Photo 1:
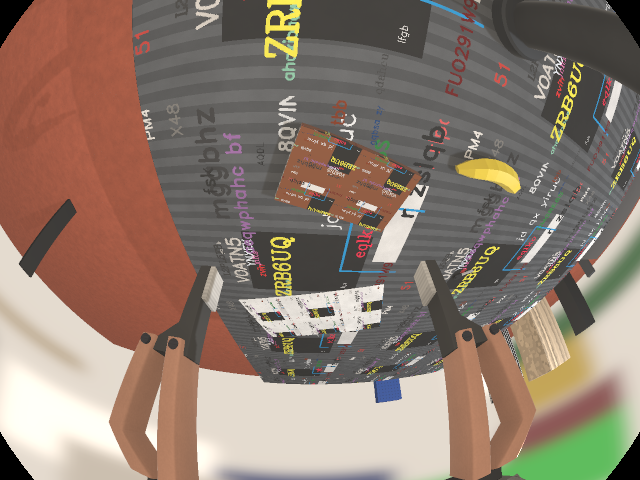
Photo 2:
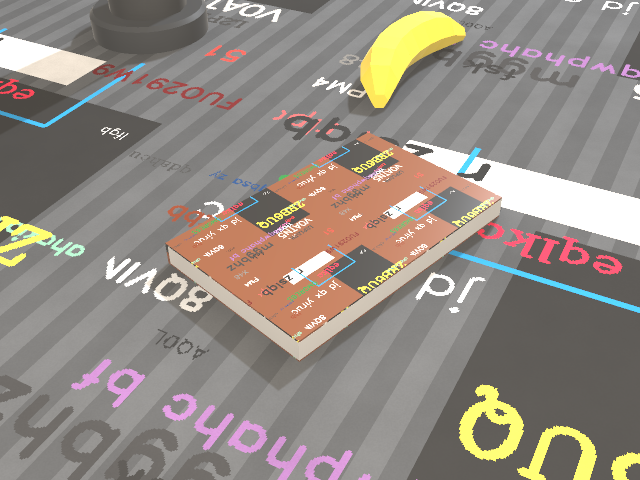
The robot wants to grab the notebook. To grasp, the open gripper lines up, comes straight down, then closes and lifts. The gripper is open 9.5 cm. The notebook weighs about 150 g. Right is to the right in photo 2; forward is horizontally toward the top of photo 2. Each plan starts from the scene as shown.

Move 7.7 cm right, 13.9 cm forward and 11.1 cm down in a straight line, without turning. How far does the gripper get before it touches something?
All the way

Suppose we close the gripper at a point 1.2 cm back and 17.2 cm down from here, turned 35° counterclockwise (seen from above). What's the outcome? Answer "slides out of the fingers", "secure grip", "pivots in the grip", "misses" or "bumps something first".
slides out of the fingers
